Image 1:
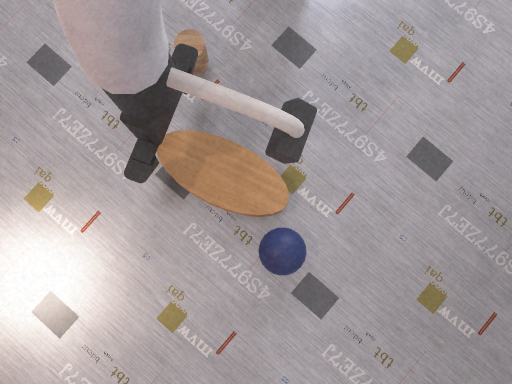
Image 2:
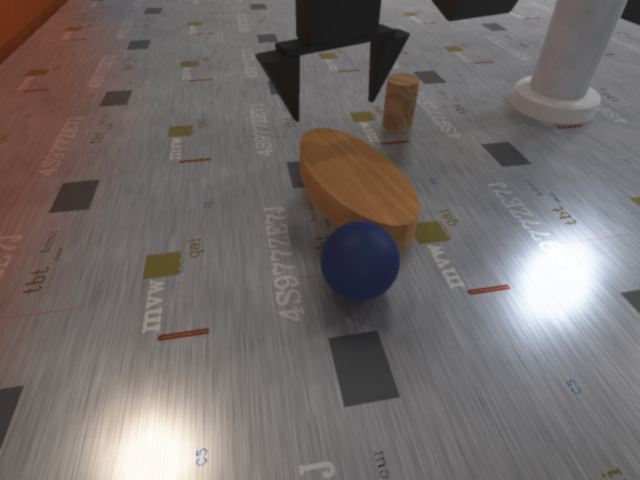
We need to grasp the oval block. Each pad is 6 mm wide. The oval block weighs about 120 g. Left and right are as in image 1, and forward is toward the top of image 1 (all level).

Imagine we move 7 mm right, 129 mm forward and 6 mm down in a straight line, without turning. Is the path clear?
No
